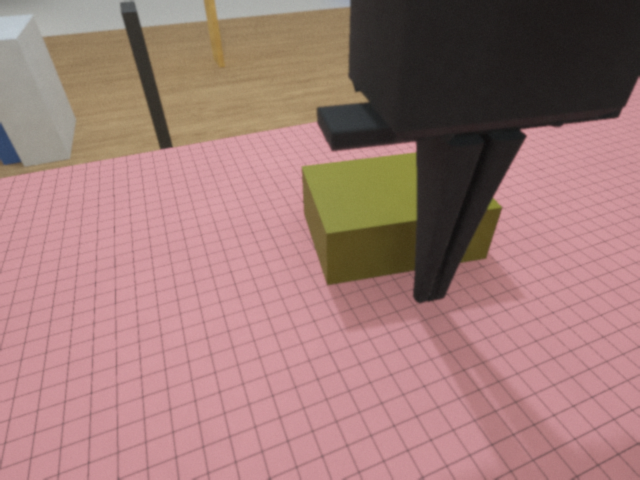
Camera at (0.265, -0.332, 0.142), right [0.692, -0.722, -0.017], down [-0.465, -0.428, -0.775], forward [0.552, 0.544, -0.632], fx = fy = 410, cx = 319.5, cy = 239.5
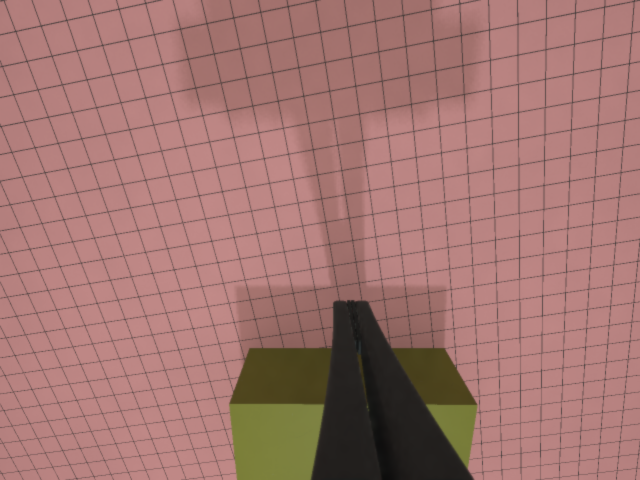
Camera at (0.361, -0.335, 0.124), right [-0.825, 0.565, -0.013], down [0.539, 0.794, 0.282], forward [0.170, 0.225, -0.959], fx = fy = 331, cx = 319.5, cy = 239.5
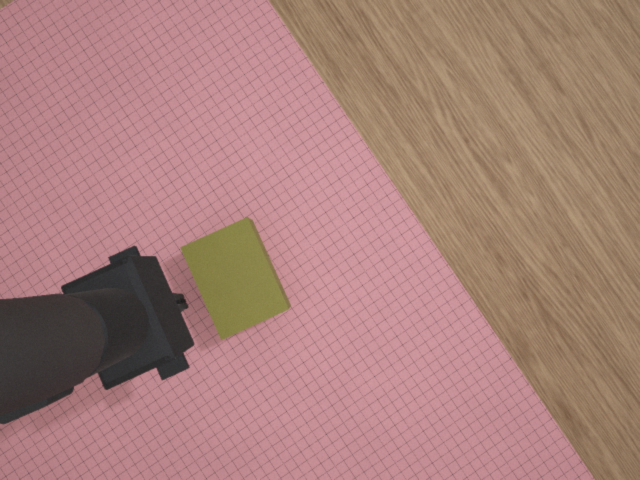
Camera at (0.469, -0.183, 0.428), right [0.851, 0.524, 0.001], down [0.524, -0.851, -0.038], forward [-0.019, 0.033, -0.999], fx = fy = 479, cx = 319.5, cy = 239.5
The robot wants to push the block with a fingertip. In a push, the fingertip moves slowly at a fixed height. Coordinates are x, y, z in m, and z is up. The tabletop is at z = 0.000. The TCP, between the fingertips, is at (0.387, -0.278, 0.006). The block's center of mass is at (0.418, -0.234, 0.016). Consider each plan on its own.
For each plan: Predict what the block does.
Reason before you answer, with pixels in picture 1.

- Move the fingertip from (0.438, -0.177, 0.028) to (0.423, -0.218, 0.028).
Center of mass: (391, 211)
Path: (335, 145) to (374, 177)
Looking along the push, its line passes 0.001 m right of the center of mass.
That leaves almost no lever to turn it.
Answer: It slides along with almost no turn.

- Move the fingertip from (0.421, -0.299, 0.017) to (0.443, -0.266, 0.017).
Center of mass: (391, 211)
Path: (514, 263) to (470, 213)
Looking along the push, its line passes 0.039 m right of the center of mass.
Pushing on the right turns it counterclockwise.
Answer: It slides, and turns counterclockwise by about 20° (seen from above).
